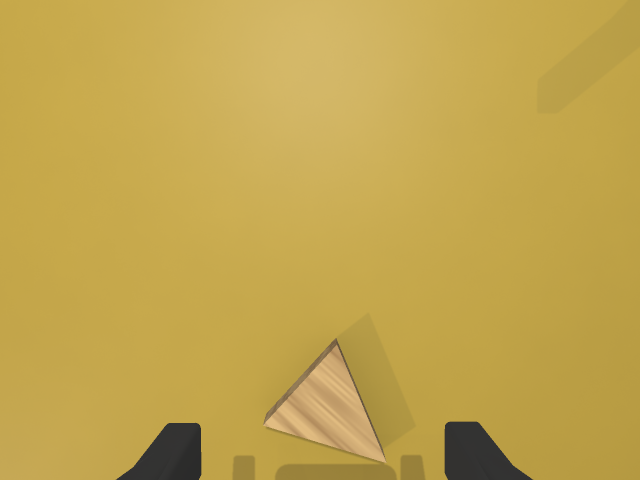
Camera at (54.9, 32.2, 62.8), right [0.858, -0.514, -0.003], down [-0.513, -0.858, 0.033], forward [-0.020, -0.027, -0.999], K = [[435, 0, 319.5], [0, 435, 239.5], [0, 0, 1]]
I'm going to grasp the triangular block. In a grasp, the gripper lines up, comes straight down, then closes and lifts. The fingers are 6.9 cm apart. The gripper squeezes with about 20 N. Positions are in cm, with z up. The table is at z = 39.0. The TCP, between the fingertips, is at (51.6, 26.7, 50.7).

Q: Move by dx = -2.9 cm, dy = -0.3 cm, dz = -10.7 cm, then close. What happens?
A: A finger hits the triangular block on the way in.
